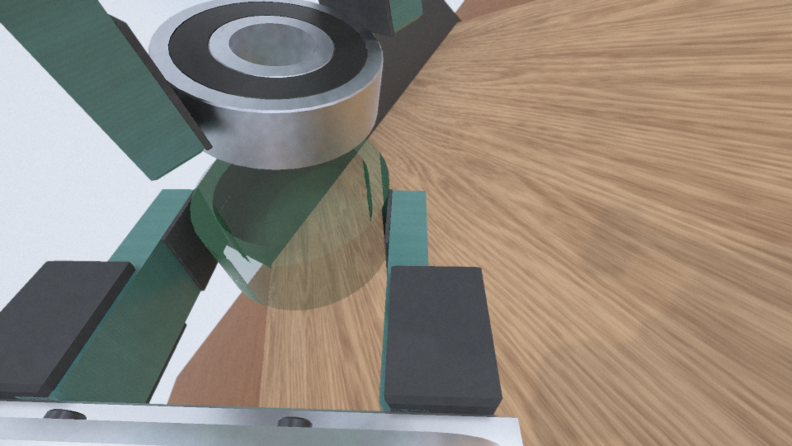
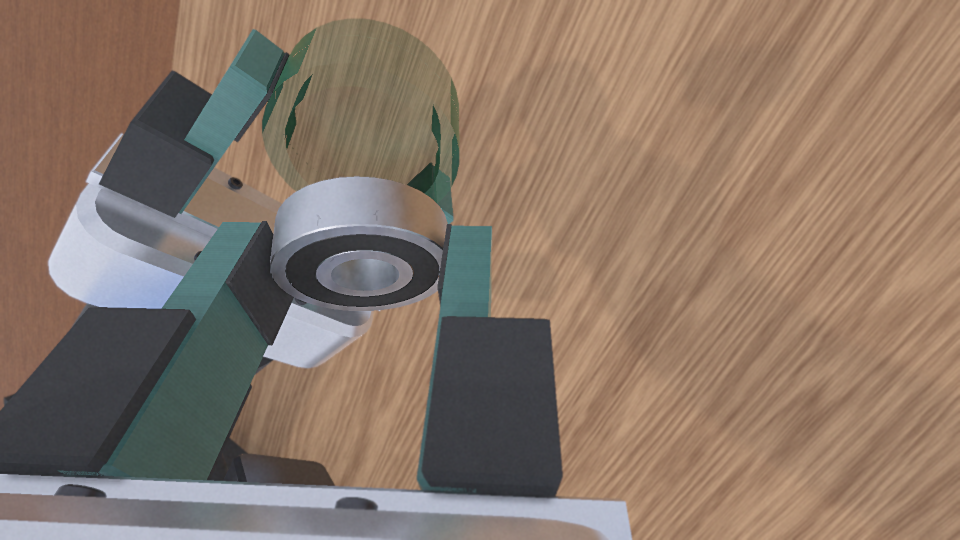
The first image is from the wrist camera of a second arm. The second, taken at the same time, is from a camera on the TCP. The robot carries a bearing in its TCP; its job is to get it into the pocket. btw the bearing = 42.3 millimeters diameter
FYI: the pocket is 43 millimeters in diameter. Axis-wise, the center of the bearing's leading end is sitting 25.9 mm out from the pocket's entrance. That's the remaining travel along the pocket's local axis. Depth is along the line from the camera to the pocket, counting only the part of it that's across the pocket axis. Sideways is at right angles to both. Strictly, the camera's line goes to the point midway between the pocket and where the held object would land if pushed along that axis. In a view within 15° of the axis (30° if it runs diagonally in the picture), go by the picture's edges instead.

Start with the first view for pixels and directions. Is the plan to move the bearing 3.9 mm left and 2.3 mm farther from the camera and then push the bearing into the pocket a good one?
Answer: Not yet. Swing the bearing's rear end 8° left and 5° farther from the camera, pivoting on its leading end. Then make that move, and push it straight in.
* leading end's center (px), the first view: [281, 101]
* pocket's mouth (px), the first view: [292, 183]
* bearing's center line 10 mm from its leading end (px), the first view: [275, 57]
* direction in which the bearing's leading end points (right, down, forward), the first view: [-0.14, 0.60, 0.79]
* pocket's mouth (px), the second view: [364, 156]
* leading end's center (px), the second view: [365, 232]
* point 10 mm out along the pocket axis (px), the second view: [360, 180]
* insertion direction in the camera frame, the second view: [-0.03, -0.80, 0.60]
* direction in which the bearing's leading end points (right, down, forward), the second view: [-0.13, -0.87, 0.48]
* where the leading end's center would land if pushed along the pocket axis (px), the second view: [376, 166]
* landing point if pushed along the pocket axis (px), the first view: [307, 184]

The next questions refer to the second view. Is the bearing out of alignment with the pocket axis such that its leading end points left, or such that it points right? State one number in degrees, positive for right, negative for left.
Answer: -8

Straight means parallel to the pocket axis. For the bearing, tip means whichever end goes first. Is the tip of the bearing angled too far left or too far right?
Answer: Too far left
